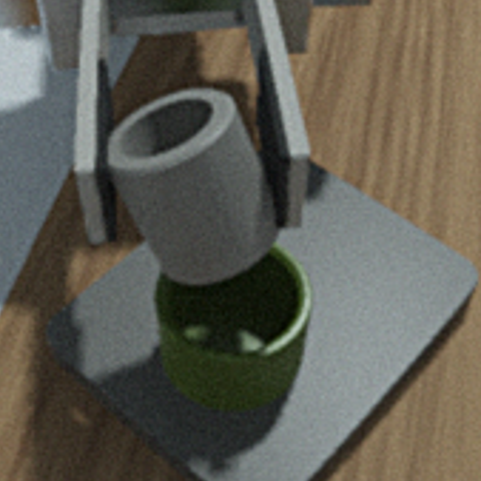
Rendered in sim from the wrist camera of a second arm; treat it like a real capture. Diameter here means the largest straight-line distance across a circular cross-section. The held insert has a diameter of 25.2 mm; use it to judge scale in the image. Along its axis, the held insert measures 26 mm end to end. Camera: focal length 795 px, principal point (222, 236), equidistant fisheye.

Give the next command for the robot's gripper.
Swing the held insert's top 21 degrees right and 13 degrees towards the camera, pivoting on its lower end. Shift the held insert 2.7 mm right and 4.0 mm towards the camera. Then slide it straight in.
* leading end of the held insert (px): (219, 237)
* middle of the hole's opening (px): (233, 292)
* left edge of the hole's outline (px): (166, 292)
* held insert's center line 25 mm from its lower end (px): (167, 131)
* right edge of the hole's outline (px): (299, 292)
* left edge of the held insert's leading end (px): (159, 255)
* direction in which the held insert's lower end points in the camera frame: [0.36, 0.74, 0.57]
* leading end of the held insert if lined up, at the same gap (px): (233, 253)
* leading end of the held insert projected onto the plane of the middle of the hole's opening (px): (219, 276)
